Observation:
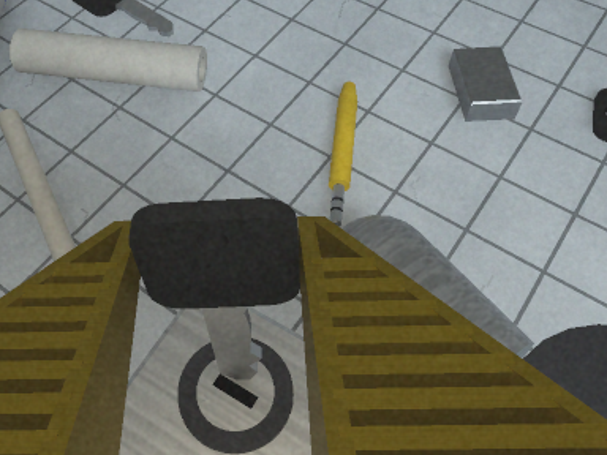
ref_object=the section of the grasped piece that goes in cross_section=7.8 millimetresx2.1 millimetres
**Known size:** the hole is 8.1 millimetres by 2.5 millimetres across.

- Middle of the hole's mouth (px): (235, 391)
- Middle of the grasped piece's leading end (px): (243, 374)
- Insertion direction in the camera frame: [0.04, 0.59, 0.81]
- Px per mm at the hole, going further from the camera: 5.7
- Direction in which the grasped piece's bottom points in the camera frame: [0.09, 0.64, 0.76]
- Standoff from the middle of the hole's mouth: 1.3 mm
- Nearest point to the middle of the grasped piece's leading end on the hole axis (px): (234, 388)
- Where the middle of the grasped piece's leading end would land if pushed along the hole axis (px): (243, 376)

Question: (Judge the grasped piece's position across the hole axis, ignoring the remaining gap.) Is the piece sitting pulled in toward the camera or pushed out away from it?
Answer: Pushed out away from the camera, 2.4 mm.

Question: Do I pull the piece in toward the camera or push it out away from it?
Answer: Pull it in toward the camera, 2.4 mm.

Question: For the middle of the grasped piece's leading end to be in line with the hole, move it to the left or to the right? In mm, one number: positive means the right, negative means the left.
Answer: -1.8

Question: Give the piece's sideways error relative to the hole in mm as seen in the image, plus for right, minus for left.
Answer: +1.8 mm

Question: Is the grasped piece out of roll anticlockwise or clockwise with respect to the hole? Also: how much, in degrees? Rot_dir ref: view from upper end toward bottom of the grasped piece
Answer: 32 deg anticlockwise

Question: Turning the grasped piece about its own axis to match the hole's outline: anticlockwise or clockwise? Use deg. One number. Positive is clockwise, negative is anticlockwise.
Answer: 32

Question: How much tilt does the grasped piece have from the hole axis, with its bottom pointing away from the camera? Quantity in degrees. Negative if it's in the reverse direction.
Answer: -4

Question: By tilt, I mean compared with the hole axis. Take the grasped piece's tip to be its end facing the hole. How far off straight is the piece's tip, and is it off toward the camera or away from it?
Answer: 4°, toward the camera
